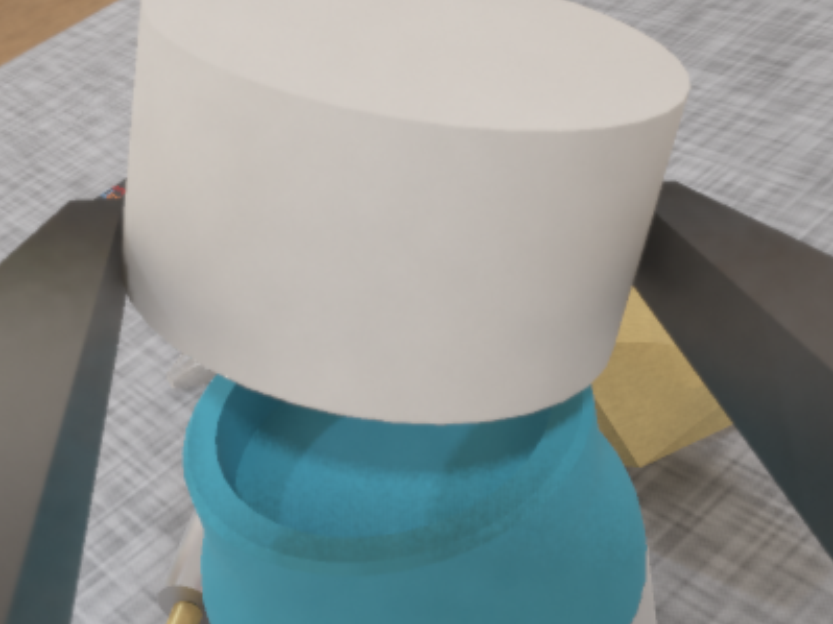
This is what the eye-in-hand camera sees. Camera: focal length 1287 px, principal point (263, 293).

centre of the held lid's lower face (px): (366, 285)
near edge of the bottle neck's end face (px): (416, 553)
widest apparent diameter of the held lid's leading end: 499 px
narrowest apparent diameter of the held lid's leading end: 227 px
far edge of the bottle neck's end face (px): (350, 293)
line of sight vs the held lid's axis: 63°
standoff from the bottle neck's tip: 19.7 mm
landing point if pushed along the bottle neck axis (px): (397, 404)

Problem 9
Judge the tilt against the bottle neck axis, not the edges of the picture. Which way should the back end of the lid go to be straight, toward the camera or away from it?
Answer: Toward the camera, by 7°.

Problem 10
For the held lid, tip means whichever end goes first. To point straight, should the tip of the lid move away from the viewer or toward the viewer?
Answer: away

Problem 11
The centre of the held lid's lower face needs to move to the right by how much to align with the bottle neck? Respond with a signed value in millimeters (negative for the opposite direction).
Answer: -2.3

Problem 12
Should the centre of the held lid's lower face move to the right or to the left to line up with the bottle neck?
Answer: left

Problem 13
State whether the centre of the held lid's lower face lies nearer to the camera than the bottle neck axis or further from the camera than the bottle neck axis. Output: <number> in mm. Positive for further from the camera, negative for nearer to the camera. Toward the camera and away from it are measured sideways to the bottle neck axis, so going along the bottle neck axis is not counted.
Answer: -0.4

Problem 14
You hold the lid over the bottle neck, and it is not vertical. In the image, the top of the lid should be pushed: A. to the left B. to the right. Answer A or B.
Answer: A

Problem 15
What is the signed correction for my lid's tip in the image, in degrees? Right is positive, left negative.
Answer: 22°
